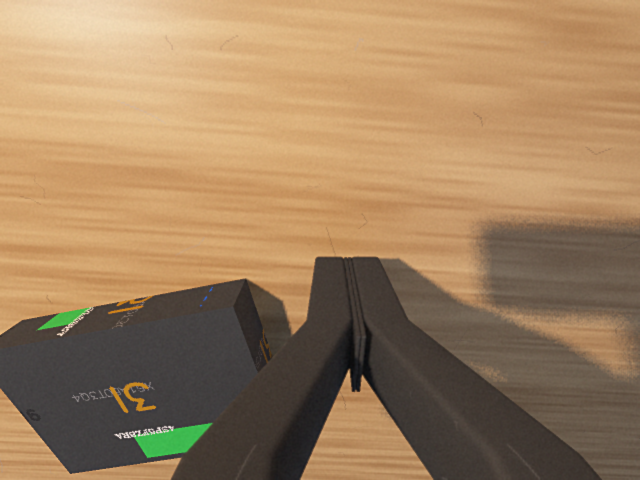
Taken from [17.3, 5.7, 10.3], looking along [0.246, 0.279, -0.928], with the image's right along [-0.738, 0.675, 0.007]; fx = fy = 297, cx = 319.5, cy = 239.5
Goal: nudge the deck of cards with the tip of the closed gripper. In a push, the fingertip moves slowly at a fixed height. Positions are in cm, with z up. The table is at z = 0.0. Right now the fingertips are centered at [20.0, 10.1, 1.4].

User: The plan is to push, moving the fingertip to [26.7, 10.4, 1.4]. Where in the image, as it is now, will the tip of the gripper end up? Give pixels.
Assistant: [225, 385]

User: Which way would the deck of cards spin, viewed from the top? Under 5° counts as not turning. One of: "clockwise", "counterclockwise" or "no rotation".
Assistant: clockwise
